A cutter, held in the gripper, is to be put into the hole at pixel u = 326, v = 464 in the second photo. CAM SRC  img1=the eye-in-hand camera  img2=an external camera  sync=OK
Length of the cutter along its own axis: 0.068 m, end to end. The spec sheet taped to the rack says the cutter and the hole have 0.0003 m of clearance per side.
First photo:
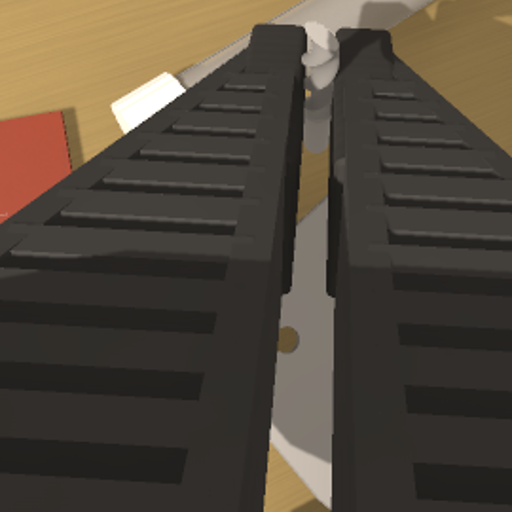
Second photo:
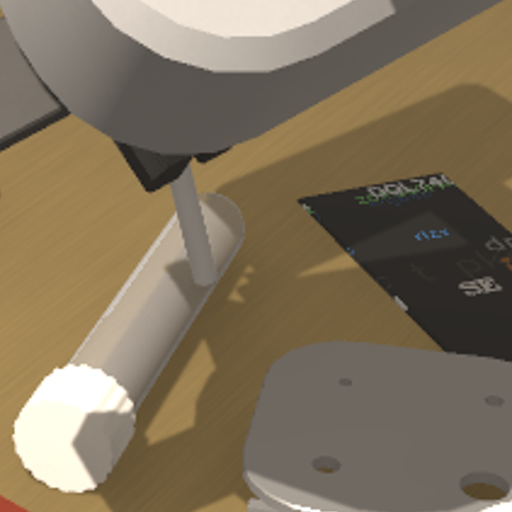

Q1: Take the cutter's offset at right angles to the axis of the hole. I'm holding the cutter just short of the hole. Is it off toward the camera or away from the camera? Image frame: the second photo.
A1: It's off away from the camera.
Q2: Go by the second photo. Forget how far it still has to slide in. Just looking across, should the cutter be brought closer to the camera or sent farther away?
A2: closer
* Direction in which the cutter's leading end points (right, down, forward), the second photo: [0.25, 0.85, 0.47]
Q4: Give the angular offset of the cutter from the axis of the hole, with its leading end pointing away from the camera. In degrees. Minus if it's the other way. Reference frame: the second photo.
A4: 8
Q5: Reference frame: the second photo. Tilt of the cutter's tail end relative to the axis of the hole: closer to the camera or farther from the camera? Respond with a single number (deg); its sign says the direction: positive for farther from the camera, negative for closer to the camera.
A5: -8
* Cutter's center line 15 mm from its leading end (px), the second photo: (191, 220)
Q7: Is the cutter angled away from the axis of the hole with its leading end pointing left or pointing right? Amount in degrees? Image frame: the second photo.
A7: 12 degrees right
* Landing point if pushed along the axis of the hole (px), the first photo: (292, 155)
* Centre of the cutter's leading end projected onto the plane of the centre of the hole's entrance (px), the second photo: (204, 372)
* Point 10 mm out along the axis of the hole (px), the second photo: (327, 420)
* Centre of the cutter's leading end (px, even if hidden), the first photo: (316, 141)
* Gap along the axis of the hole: 22.0 mm
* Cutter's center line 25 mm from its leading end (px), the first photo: (317, 115)
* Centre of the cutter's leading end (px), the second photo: (206, 279)
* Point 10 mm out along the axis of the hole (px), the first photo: (297, 344)
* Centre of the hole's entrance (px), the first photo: (287, 340)
